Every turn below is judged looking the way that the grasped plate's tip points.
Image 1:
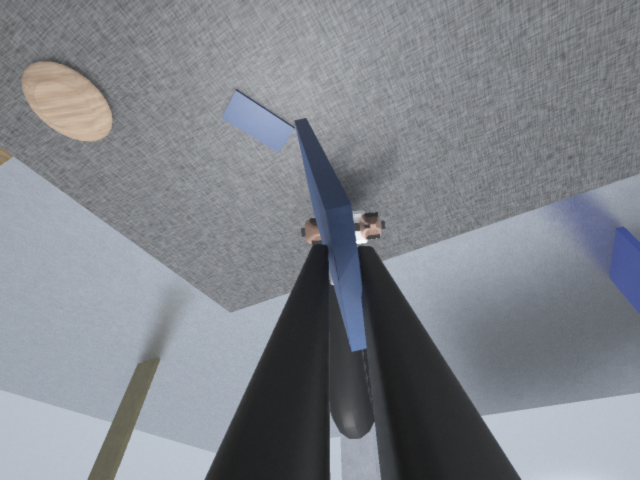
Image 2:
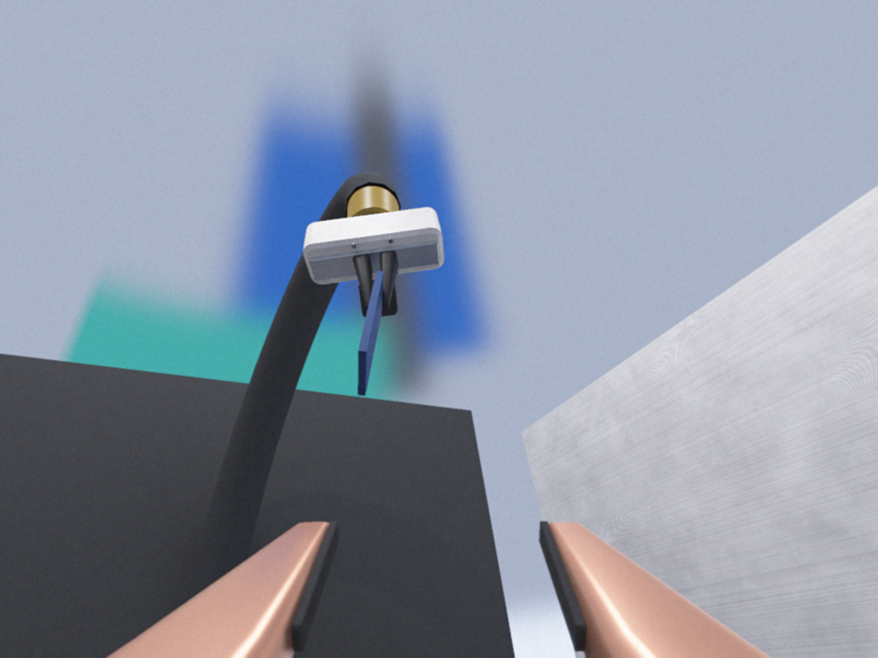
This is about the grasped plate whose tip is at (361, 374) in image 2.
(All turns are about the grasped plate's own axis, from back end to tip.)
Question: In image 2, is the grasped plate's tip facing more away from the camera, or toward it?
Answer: toward
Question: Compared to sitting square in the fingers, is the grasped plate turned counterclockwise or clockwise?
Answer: counterclockwise
